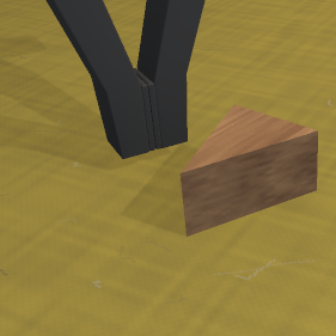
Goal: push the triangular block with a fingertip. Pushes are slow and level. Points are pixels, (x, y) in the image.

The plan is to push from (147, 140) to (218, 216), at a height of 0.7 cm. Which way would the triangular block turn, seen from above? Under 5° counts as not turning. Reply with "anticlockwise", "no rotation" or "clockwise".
anticlockwise
